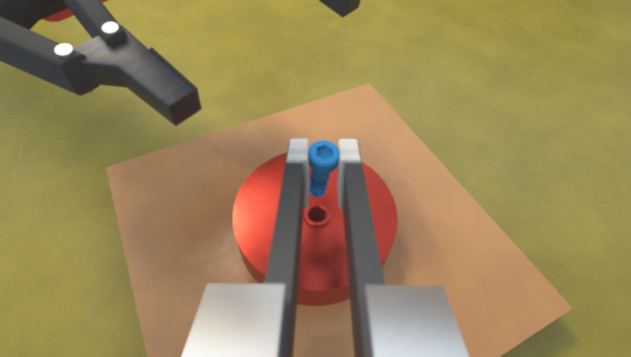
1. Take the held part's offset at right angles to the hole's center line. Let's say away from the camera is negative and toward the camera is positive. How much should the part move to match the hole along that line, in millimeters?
+1.4 mm

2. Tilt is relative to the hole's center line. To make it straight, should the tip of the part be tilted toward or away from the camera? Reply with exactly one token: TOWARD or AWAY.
TOWARD

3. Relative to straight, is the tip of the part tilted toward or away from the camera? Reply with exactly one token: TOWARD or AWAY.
AWAY

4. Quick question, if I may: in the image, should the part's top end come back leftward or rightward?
It should come back 4° leftward.

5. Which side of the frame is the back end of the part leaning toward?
Right
